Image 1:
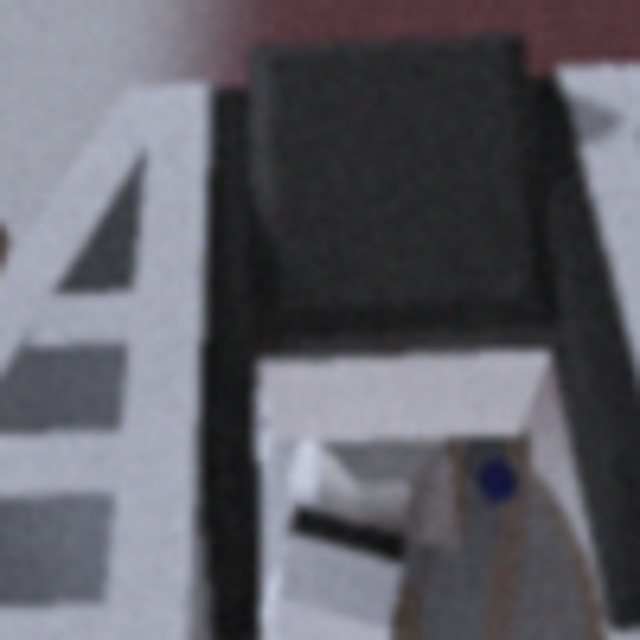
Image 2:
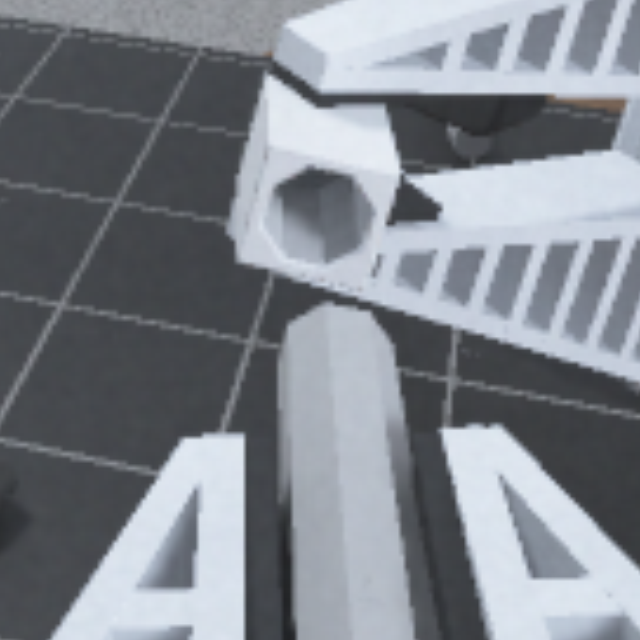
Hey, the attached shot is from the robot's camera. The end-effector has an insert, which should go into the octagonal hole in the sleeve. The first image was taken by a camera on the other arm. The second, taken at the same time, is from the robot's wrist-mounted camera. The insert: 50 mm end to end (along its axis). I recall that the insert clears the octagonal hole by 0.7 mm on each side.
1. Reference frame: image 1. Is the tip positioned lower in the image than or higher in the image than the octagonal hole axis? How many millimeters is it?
Lower, 1 mm
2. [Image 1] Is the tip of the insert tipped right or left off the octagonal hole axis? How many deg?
0 degrees
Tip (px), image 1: x=380, y=408
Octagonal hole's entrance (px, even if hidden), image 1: x=385, y=308
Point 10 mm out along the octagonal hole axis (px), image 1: x=382, y=346
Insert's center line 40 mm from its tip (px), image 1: x=369, y=495
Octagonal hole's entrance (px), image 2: x=317, y=219
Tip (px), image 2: x=335, y=354
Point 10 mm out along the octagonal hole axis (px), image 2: x=321, y=262
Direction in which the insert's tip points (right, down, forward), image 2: [0.03, -0.26, 0.97]
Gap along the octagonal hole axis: 27 mm
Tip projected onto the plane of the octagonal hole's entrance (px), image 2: x=321, y=221
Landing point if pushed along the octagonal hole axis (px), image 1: x=389, y=316
